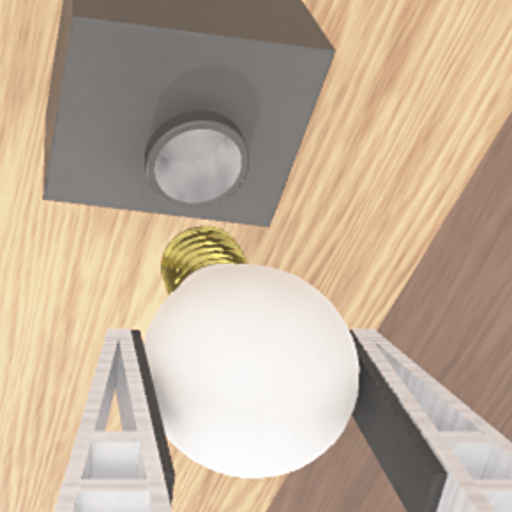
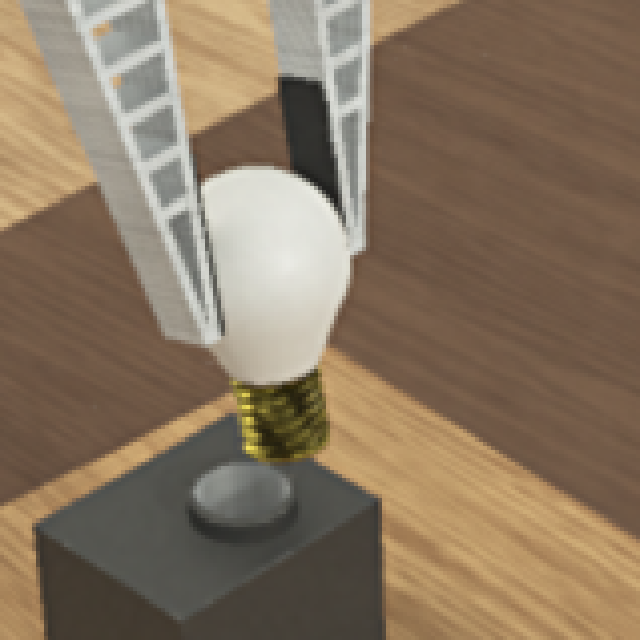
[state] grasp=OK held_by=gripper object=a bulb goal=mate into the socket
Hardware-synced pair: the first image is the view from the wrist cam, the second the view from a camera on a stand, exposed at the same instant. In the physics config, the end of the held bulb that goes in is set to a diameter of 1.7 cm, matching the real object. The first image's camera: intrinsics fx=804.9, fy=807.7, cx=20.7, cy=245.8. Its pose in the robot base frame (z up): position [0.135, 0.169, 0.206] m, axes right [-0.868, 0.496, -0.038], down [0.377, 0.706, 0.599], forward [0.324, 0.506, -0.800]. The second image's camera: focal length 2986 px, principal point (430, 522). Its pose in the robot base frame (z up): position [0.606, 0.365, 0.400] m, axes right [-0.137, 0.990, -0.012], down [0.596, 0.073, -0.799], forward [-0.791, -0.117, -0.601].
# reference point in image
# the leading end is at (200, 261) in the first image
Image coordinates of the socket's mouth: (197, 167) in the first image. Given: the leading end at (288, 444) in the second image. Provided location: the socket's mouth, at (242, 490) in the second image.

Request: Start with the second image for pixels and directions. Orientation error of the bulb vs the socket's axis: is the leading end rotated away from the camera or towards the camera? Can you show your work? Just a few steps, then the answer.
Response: Leading end at (288, 444)
50 mm back along its center line: (246, 197)
If it were straight, that would be at (276, 213)
The difference has a component of 21.1 px away from the camera
At about 2.9 px/mm, that's 21.1 / 2.9 = 7.3 mm
Its tail end leans asin(7.3 / 50) = 8° that way, so its leading end points towards the camera
Answer: towards
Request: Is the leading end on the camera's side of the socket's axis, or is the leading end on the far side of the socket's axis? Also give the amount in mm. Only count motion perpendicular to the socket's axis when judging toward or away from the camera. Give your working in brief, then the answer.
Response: The second image: leading end at (288, 444), socket at (242, 490)
The first image: leading end at (200, 261), socket at (197, 167)
Let g be the gap along the axis, d the offset away from the second image's camera, and s the offset to the right in the second image
s ≈ 9.2 mm
In the second image it looks 8.1 mm out along the axis: 0.81 g + 0.59 d - 0.01 s = 8.1
In the first image it looks -4.2 mm across the axis (right is positive): 0.92 d + 0.38 s = -4.2
Solving: g = 16.2 mm, d = -8.4 mm
Answer: camera's side, 8.4 mm
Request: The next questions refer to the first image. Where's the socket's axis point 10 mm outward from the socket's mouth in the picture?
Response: (204, 193)
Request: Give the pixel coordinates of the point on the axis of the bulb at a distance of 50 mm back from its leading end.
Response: (267, 418)
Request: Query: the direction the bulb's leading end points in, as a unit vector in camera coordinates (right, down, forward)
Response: [0.00, -0.45, 0.89]
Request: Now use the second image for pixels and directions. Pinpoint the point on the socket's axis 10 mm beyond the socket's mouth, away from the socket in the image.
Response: (239, 448)
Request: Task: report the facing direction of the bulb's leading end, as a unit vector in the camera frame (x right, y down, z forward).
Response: [0.13, 0.87, 0.48]
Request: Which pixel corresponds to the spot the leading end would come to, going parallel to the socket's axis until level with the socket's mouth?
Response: (291, 513)
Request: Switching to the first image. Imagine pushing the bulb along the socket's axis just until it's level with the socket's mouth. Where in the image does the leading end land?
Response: (190, 215)
